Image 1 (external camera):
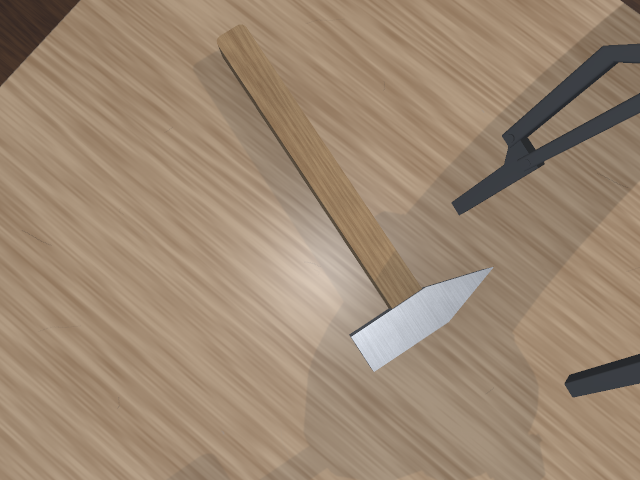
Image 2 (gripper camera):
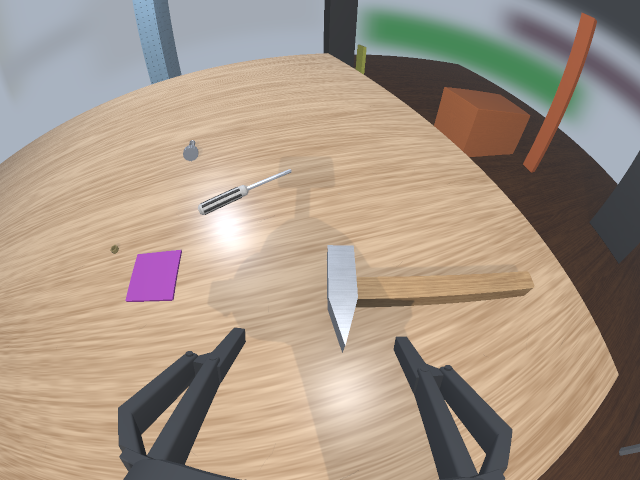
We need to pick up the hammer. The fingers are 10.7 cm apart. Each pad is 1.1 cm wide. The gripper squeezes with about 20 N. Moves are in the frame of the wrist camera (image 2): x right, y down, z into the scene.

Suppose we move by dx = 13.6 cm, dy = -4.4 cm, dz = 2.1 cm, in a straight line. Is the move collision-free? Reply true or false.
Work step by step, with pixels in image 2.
Path of the gripper's tip: (319, 342) to (479, 272)
Height above the table: 2.8 cm to 4.1 cm
Nothing is in the way.
Answer: true
